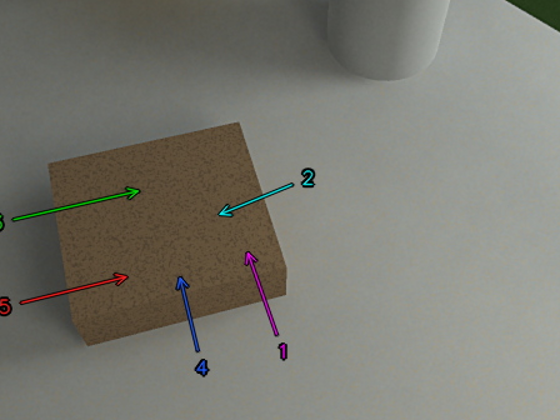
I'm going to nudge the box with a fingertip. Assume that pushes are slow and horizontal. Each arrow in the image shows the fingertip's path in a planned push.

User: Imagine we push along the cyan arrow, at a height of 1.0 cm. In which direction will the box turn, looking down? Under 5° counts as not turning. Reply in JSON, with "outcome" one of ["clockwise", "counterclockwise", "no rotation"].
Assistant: {"outcome": "no rotation"}
